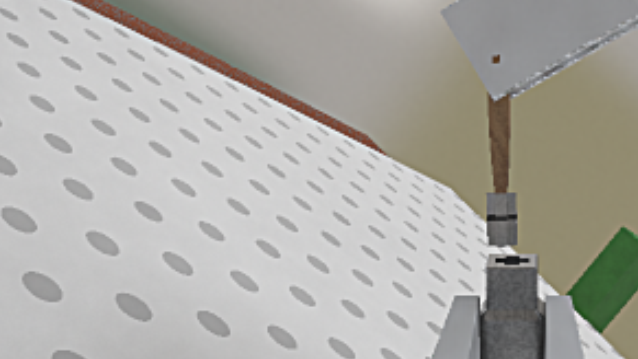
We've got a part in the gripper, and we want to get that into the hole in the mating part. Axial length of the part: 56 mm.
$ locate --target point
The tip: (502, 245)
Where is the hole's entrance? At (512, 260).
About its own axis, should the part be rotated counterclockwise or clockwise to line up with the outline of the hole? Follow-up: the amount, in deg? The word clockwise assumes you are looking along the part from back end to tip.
Hard to tell from this view: somewhere between 12 degrees clockwise and 23 degrees counterclockwise. I'd look again from closer, or from another side.

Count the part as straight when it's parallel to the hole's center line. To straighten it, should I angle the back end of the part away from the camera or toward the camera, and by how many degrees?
Toward the camera, 9 degrees

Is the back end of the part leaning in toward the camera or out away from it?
away

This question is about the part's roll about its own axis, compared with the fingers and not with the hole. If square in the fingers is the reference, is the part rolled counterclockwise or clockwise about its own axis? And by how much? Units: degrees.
Hard to tell from this view: probably between 15 degrees clockwise and 20 degrees counterclockwise. A closer look or another angle would help.

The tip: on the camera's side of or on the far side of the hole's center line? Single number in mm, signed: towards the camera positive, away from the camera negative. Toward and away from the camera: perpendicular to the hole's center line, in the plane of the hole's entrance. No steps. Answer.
-1.0

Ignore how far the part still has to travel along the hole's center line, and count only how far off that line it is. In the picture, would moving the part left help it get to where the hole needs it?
No

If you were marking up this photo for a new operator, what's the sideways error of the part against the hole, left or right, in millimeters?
Left, 2.1 mm

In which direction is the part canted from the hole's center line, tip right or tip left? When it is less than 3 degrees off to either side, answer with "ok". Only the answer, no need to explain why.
ok

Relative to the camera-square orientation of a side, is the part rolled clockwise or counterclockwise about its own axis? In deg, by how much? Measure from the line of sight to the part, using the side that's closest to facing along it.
Unclear from this view: probably between 29 degrees clockwise and 6 degrees counterclockwise. A closer look or another angle would help.

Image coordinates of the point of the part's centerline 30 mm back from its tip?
(499, 107)

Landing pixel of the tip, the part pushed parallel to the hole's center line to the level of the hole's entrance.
(502, 259)
